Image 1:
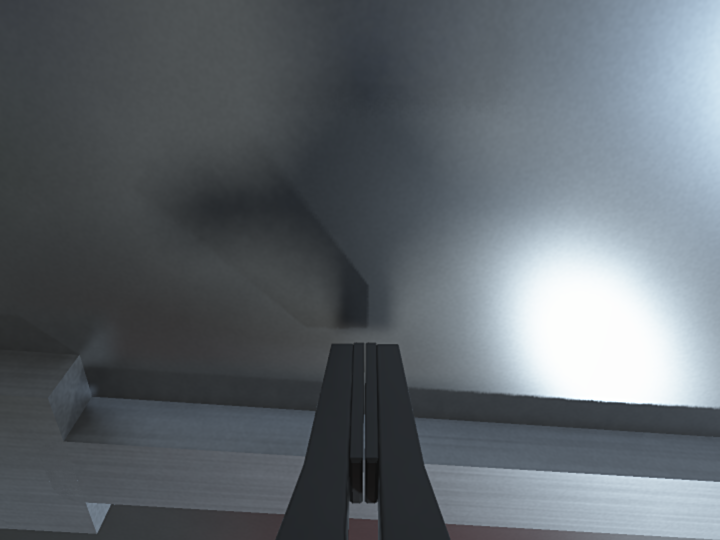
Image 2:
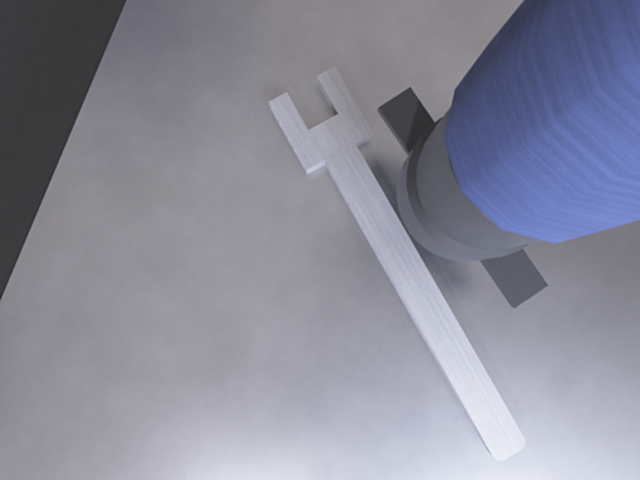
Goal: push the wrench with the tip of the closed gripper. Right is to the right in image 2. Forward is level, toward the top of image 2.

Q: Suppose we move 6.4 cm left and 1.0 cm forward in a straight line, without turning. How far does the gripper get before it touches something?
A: About 2.2 cm
